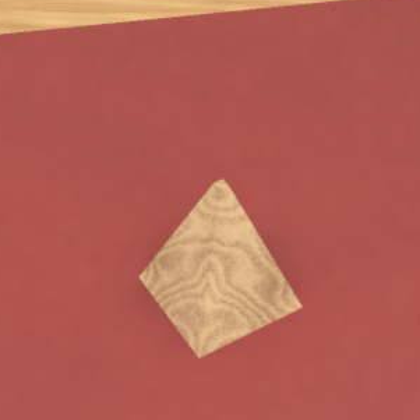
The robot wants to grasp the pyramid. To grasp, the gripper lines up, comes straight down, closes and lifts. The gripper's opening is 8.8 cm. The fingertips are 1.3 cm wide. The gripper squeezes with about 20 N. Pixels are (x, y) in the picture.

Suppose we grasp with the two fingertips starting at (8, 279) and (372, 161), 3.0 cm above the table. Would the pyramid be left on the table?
No
